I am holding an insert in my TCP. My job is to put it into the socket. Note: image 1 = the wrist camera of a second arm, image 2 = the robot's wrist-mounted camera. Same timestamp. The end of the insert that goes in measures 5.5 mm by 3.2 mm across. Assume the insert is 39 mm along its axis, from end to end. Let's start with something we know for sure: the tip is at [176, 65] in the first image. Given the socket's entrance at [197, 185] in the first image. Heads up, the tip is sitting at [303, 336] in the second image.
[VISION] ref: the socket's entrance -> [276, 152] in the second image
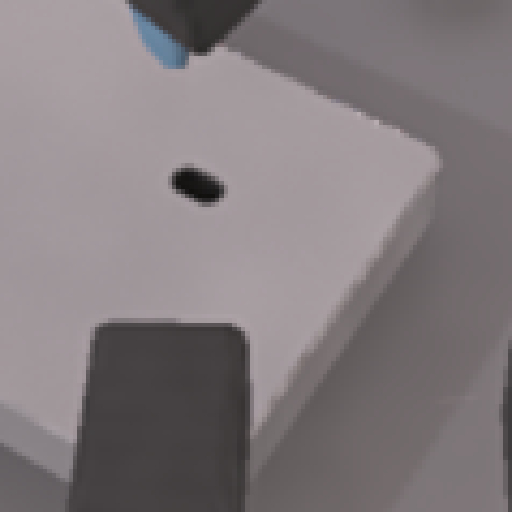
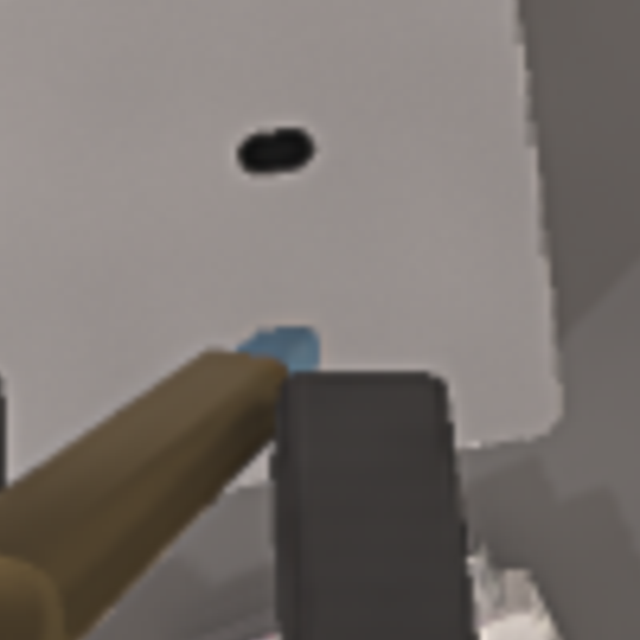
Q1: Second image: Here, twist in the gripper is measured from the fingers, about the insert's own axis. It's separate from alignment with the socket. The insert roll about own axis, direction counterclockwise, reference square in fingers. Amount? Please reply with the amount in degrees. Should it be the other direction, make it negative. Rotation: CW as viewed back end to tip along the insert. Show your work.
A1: Across its tip, its midline runs from [302, 326] to [304, 346]
Square in the fingers, that would run from [304, 327] to [302, 345]
So it's rolled about 8° counterclockwise
Answer: 8
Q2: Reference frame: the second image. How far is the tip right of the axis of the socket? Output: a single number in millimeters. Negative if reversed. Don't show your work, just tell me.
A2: 0.2
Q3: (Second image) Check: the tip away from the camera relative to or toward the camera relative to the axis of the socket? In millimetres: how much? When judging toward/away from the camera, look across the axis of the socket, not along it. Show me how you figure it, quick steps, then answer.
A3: The second image: tip at [303, 336], socket at [276, 152]
The first image: tip at [176, 65], socket at [197, 185]
Let g be the gap along the axis, d the offset away from the second image's camera, and s the offset to the right in the second image
s ≈ 0.2 mm
In the second image it looks 13.0 mm out along the axis: 0.46 g + 0.89 d = 13.0
In the first image it looks 11.4 mm out along the axis: 0.59 g - 0.64 d - 0.48 s = 11.4
Solving: g = 22.6 mm, d = 2.9 mm
Answer: 2.9 mm away
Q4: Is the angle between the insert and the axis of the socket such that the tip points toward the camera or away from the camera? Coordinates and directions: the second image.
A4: Away
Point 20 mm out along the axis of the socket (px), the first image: [194, 63]
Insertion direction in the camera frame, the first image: [-0.01, 0.55, 0.84]
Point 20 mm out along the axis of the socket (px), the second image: [293, 281]
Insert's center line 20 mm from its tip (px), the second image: [161, 458]
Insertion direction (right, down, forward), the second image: [0.06, -0.53, 0.85]
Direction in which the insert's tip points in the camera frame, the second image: [0.56, -0.37, 0.74]
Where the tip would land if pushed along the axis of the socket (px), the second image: [282, 184]
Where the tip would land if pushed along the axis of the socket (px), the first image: [182, 205]
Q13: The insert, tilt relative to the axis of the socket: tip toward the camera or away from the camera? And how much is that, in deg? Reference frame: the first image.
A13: Can't tell exactly from this view: somewhere between 40° toward and 7° toward. I'd look again from closer, or from another side.
